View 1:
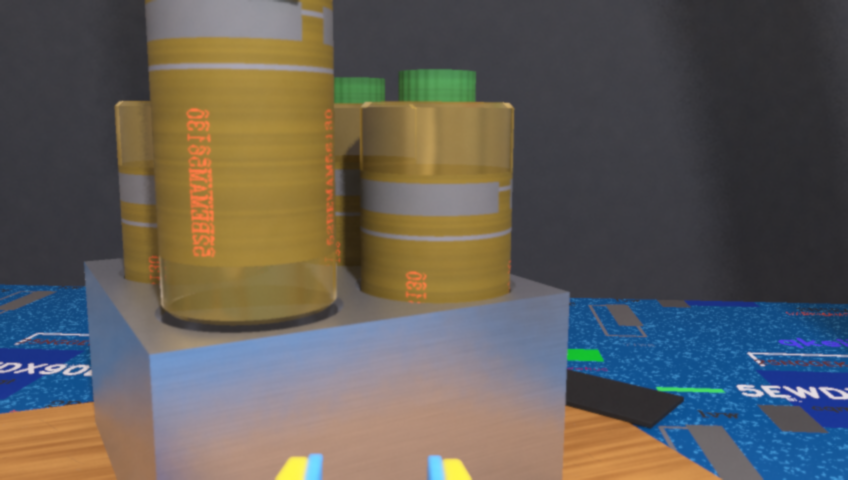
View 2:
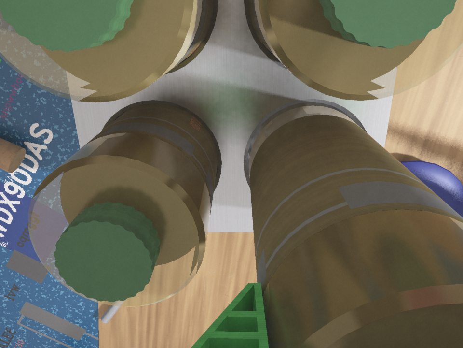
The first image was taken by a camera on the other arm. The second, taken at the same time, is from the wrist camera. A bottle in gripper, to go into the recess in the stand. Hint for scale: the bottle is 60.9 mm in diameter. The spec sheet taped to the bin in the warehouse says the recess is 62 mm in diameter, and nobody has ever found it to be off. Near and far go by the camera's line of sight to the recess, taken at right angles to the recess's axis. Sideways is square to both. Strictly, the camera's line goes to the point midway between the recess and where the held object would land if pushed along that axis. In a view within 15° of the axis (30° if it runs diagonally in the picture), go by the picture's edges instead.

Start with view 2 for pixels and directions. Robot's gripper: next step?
It's lined up and straight, so push it straight in.
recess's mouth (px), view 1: (251, 306)
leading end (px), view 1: (251, 303)
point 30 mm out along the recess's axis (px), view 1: (248, 223)
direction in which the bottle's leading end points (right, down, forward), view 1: [-0.01, 0.99, 0.17]
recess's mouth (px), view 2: (306, 162)
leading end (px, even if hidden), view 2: (307, 163)
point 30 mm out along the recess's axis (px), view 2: (318, 187)
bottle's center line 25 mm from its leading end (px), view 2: (317, 183)
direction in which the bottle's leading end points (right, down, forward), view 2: [0.02, -0.39, 0.92]
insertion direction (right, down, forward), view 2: [0.02, -0.39, 0.92]
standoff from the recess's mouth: 0.001 m
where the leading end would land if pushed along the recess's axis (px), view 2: (307, 162)
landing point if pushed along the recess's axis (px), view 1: (251, 306)
